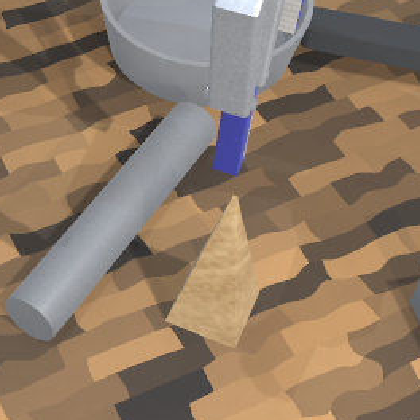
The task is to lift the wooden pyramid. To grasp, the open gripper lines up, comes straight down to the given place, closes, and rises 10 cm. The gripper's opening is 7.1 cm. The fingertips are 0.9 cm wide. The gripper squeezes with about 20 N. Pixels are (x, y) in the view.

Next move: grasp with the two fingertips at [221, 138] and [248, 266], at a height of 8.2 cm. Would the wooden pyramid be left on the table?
No.
